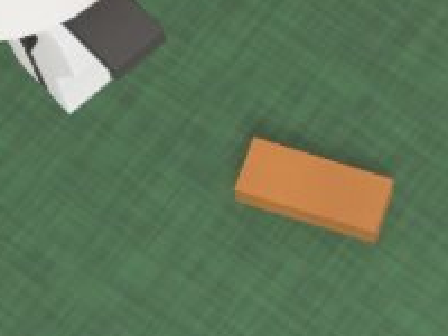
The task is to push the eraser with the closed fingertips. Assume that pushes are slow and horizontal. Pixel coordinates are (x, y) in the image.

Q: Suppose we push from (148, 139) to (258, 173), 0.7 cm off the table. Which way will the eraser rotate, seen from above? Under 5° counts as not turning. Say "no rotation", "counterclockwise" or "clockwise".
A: no rotation
